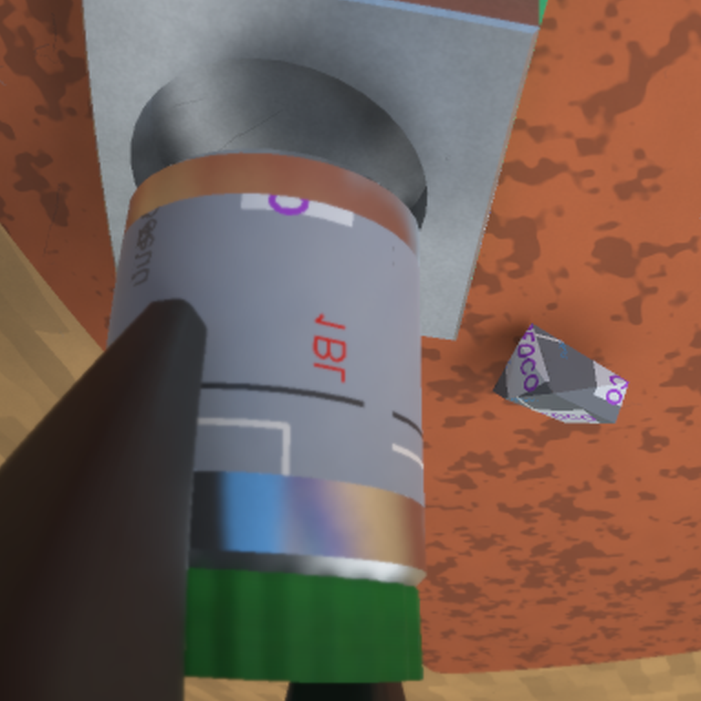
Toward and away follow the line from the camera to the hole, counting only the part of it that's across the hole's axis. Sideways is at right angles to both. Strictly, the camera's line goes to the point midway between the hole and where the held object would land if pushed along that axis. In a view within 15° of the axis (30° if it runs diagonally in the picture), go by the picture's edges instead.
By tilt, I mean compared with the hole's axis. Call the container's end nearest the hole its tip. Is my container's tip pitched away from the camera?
No.
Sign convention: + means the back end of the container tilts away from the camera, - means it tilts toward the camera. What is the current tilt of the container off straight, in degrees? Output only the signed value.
+15
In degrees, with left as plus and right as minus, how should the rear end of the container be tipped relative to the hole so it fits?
+10°
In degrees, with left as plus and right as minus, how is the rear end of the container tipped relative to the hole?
-10°
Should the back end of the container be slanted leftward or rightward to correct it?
It should be slanted leftward.
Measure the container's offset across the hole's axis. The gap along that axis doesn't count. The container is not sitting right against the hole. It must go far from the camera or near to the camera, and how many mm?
Far from the camera, by 1.0 mm.
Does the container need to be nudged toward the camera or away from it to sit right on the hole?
Away from it
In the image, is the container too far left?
No
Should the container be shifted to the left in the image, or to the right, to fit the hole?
It should be shifted to the left.
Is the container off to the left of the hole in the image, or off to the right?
It's off to the right.
